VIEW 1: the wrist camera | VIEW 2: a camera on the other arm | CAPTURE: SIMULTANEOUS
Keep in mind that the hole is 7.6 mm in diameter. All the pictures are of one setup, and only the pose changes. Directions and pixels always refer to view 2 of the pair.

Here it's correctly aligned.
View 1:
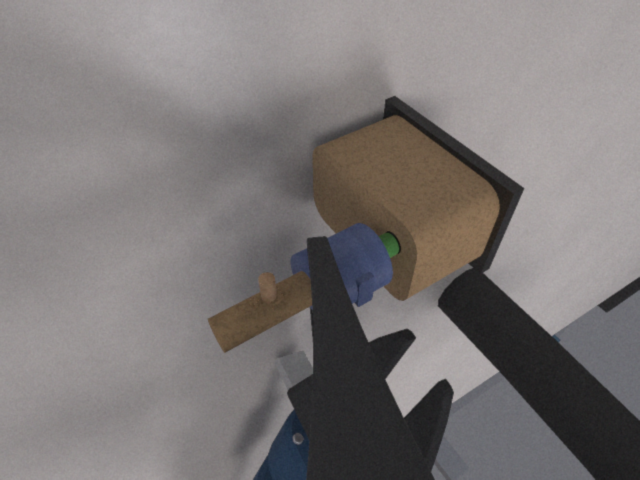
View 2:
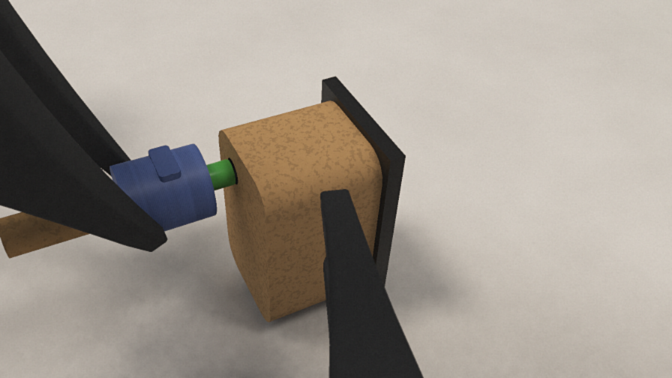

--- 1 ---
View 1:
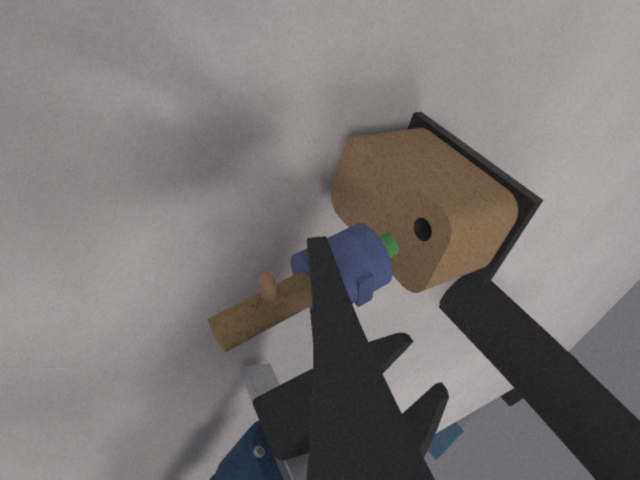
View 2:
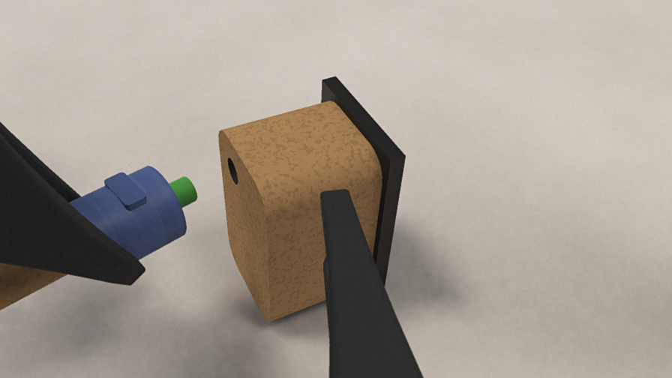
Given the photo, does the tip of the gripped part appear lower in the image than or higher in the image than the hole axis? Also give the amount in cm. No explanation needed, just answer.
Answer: lower, 0.11 cm
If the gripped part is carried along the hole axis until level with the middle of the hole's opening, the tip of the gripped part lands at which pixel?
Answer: (235, 174)
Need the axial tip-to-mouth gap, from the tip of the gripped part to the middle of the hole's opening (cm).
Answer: 1.26 cm
